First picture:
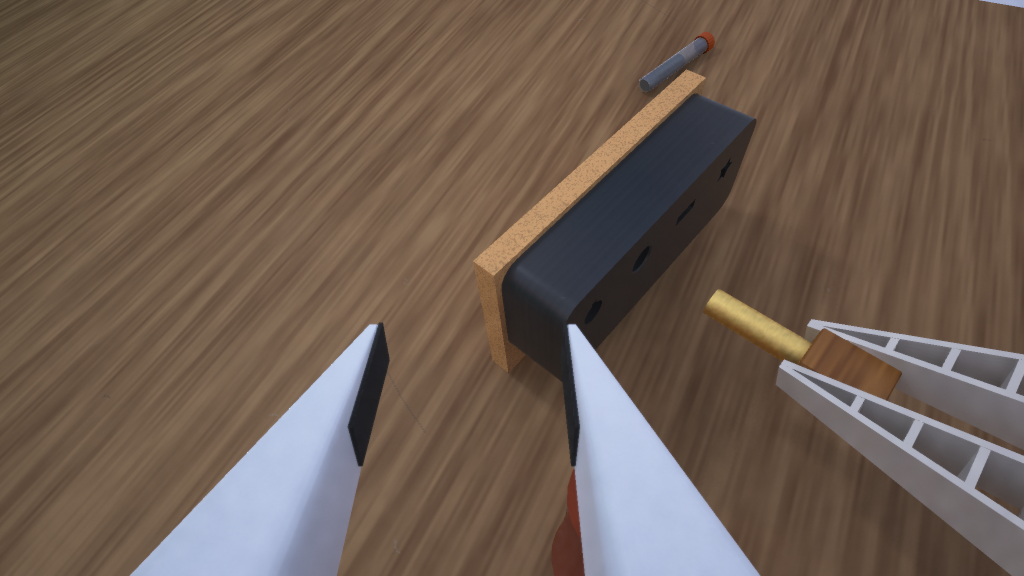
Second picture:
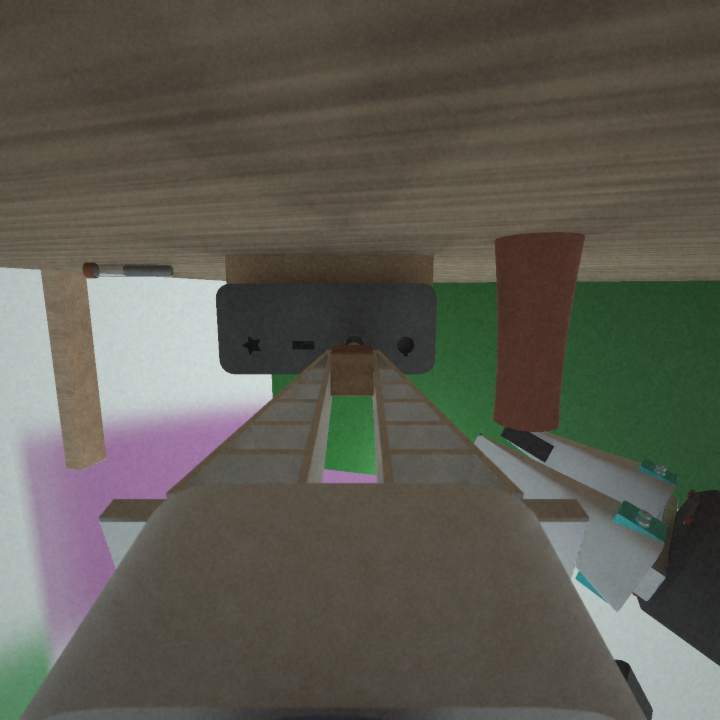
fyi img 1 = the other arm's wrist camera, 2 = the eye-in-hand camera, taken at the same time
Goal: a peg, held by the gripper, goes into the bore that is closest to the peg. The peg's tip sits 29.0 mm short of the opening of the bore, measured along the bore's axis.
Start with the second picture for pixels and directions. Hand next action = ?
It's lined up and straight, so push it straight in.
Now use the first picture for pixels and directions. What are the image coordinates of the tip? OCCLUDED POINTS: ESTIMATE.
(711, 300)
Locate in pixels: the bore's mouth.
(642, 259)
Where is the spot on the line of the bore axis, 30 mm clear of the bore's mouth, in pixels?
(713, 302)
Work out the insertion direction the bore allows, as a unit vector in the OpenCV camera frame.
[-0.75, -0.52, 0.41]
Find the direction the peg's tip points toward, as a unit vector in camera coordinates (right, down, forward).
[-0.74, -0.53, 0.41]
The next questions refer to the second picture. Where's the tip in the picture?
(353, 352)
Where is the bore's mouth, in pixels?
(354, 345)
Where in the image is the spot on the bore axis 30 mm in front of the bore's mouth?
(353, 352)
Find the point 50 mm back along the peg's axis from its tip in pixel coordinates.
(352, 370)
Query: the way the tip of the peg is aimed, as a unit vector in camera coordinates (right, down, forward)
[0.00, -0.16, 0.99]
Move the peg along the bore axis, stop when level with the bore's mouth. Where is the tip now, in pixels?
(354, 345)
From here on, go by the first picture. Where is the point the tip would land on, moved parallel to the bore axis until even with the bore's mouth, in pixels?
(642, 259)
